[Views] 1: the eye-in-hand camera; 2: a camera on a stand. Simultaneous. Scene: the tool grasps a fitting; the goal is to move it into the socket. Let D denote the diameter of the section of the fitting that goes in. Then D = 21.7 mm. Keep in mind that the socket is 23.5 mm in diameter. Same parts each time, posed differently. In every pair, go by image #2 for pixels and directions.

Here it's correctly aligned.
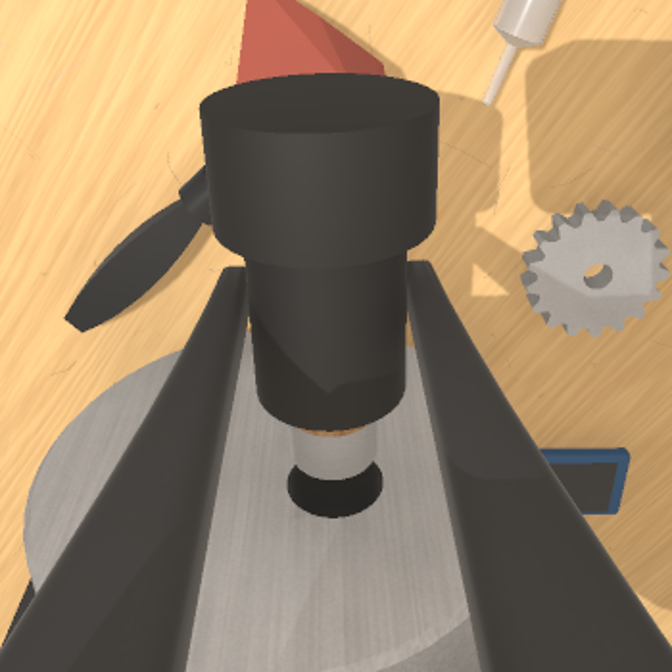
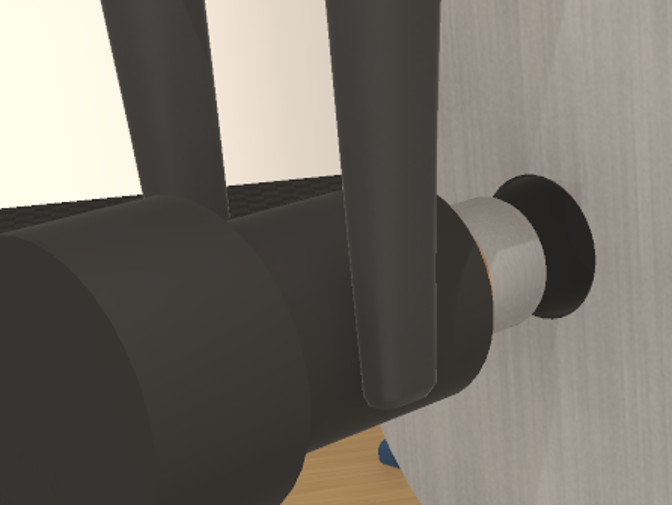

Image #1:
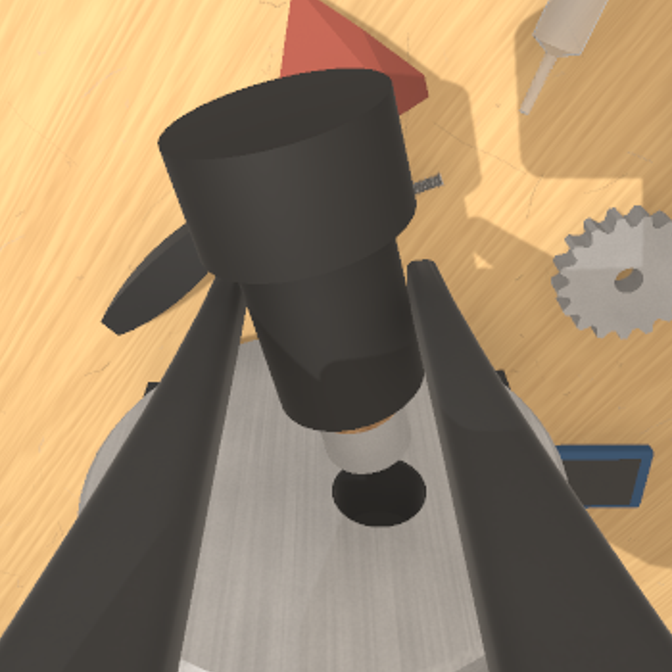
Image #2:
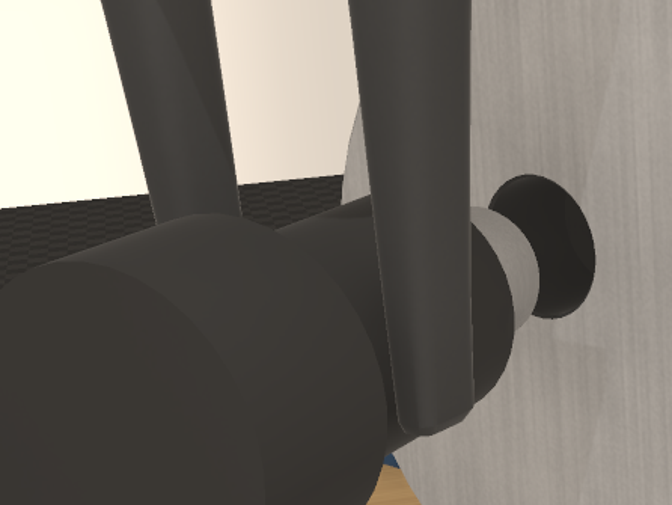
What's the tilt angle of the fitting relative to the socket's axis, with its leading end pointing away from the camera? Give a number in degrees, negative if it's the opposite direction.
11.0

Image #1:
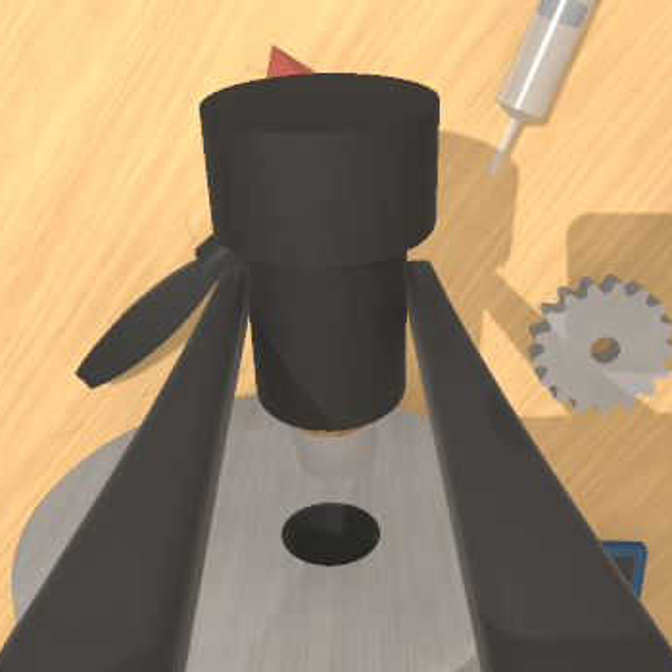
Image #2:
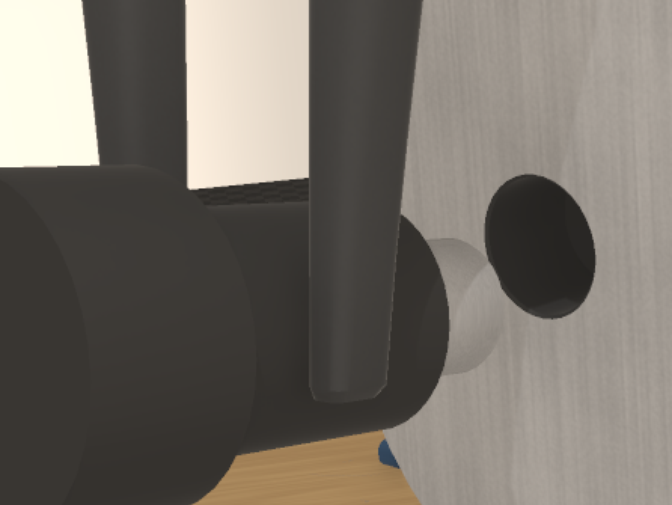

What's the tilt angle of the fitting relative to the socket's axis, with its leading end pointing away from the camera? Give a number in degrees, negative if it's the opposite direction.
4.3

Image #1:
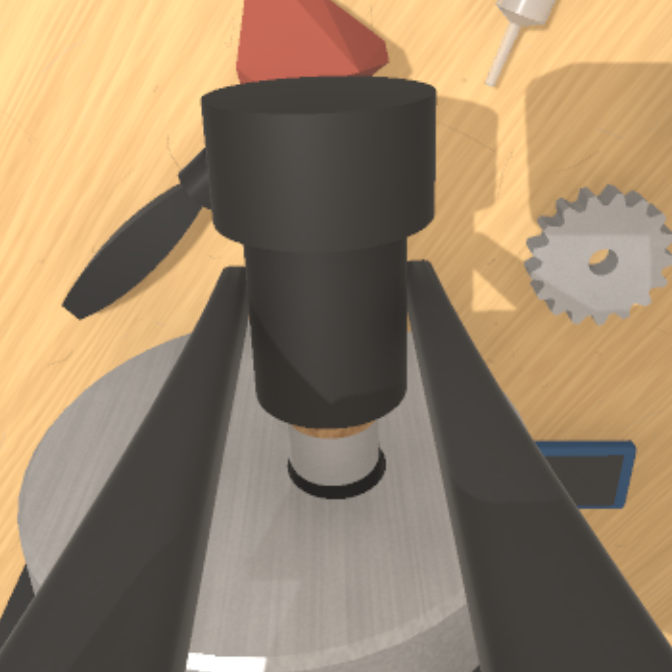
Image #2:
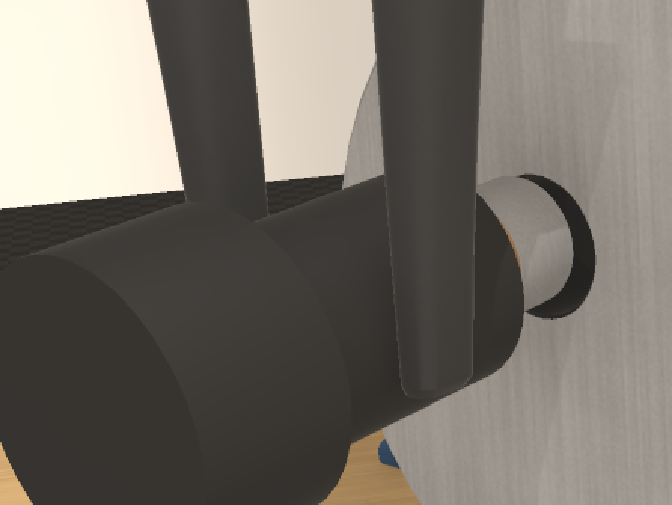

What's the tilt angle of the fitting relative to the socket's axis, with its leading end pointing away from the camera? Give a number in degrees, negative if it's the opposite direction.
-1.1

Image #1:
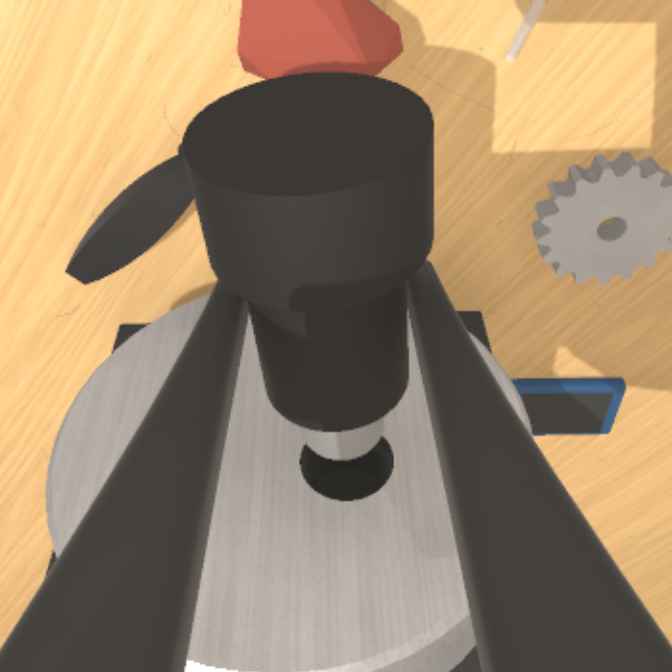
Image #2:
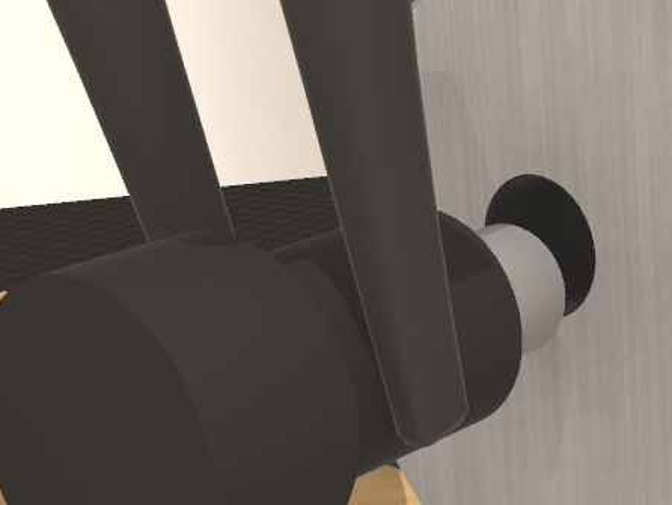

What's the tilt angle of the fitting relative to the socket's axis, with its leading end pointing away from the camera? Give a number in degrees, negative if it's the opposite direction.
3.0

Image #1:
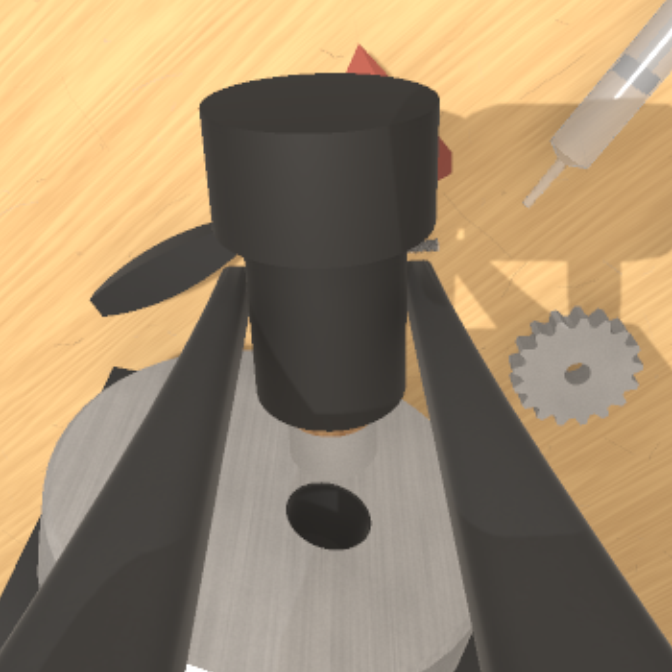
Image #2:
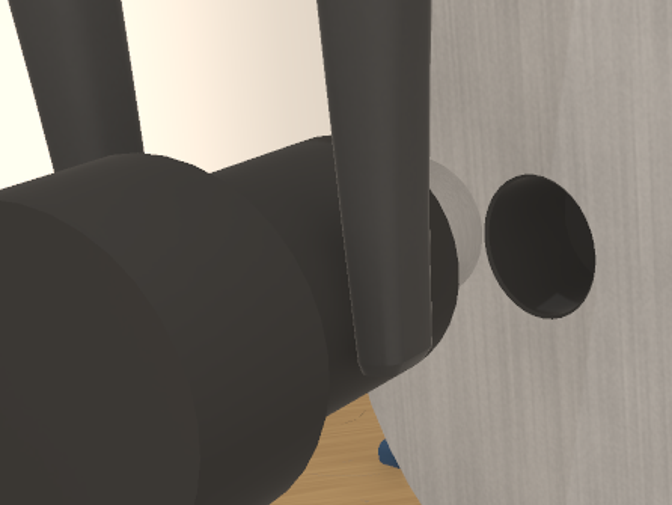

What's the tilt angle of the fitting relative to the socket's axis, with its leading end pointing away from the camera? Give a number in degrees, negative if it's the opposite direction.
13.8
